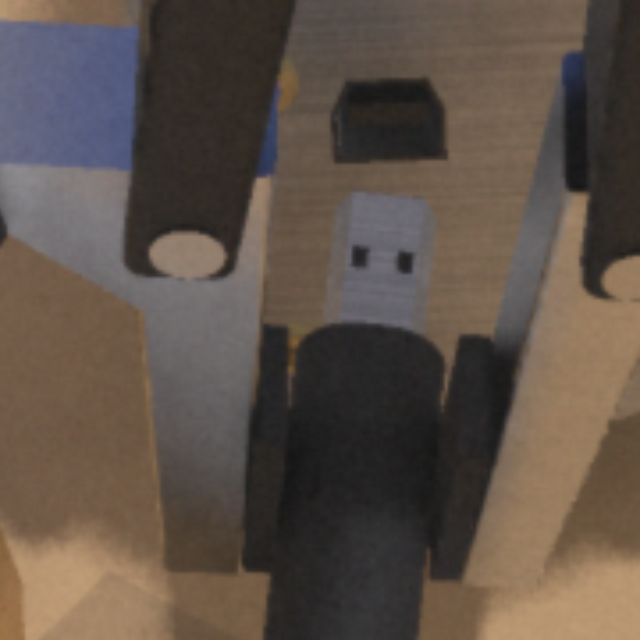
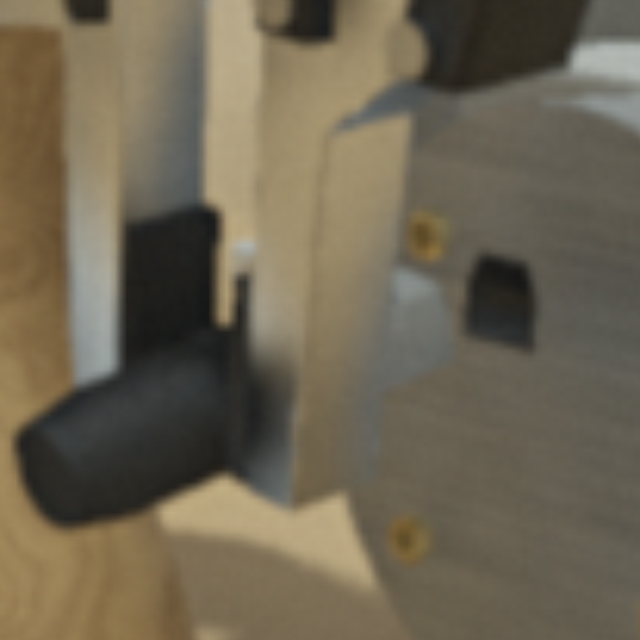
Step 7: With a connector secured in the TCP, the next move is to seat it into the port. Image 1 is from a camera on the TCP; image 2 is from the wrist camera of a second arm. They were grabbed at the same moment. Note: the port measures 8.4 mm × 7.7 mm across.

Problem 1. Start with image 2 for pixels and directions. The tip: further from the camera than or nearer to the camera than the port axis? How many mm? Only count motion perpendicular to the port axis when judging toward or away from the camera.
0.1 mm further

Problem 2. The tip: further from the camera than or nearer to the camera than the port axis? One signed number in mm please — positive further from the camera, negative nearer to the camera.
0.1

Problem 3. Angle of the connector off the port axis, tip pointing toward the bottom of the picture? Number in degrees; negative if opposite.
-13.3

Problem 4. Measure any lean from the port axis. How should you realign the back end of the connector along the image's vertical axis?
Tilt it up

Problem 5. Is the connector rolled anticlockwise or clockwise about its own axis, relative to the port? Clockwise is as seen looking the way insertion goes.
clockwise

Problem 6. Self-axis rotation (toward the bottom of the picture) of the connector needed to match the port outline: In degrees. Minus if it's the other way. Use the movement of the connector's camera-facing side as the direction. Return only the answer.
-7.9

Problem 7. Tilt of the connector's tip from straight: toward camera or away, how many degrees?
Toward, 9.7°

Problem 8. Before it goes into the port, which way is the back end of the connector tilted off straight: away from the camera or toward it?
The back end is tilted 9.7° away from the camera.
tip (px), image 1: (385, 215)
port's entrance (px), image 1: (388, 120)
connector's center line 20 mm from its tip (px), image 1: (360, 450)
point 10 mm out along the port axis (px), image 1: (386, 212)
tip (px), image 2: (424, 311)
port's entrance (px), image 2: (500, 300)
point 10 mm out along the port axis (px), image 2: (427, 310)
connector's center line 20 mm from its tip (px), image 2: (256, 385)
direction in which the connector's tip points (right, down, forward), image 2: [0.73, -0.38, 0.56]
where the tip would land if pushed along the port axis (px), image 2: (499, 301)
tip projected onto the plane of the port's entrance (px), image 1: (387, 121)

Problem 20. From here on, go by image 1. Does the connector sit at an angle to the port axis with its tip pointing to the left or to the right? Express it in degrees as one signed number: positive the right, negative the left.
4.7

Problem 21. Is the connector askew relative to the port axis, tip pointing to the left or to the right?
right
